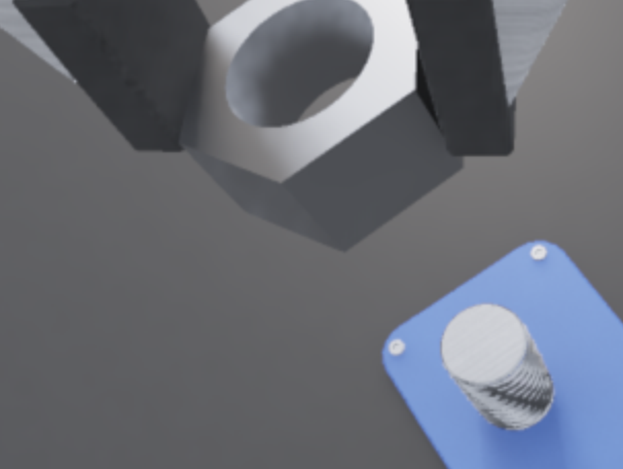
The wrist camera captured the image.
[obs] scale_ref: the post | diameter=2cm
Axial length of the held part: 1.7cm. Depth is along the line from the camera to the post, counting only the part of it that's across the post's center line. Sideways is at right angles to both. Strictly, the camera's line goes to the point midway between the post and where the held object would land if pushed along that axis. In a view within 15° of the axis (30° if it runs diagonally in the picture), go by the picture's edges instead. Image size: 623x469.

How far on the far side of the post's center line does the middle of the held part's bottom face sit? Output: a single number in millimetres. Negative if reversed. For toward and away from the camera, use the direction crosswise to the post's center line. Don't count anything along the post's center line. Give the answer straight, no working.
-7.0

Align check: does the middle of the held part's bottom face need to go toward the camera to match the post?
No

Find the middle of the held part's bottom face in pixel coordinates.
(354, 135)

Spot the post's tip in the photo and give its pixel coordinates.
(482, 342)

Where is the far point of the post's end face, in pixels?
(462, 311)

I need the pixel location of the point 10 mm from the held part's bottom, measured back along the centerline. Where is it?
(322, 91)

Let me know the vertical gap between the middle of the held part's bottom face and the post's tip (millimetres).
85.4

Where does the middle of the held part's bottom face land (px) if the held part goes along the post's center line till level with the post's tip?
(498, 367)
